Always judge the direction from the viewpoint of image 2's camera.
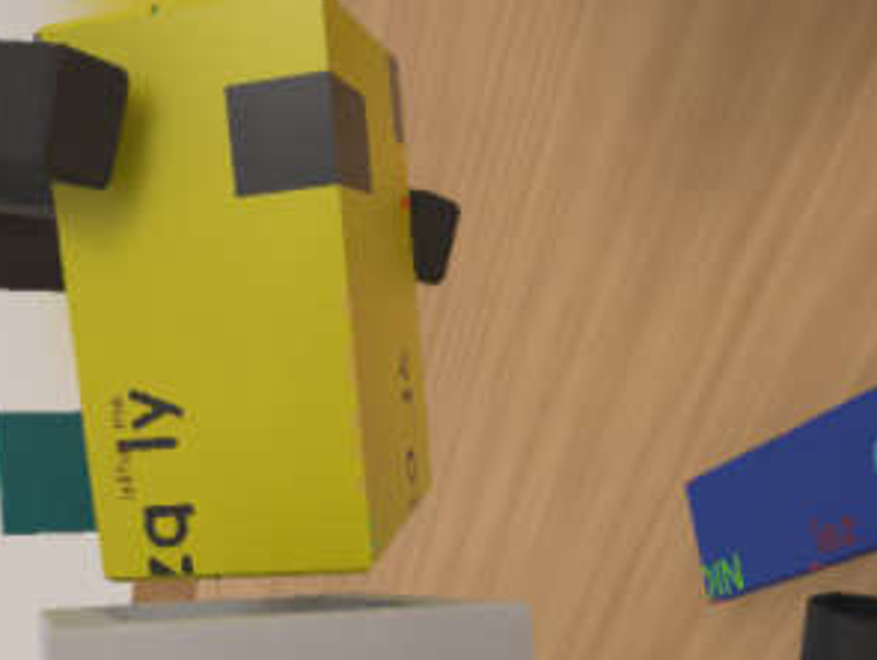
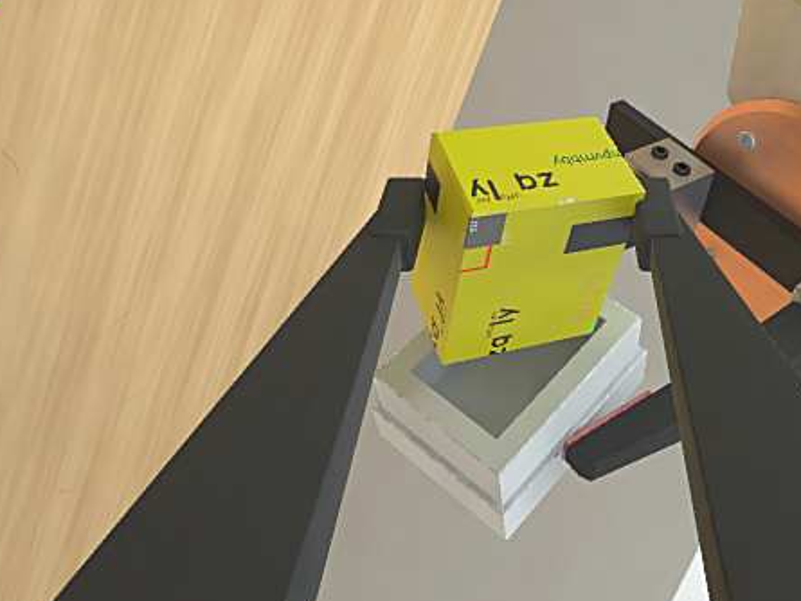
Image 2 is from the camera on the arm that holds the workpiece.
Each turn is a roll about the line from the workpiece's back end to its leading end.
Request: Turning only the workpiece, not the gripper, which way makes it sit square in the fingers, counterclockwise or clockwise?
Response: Clockwise
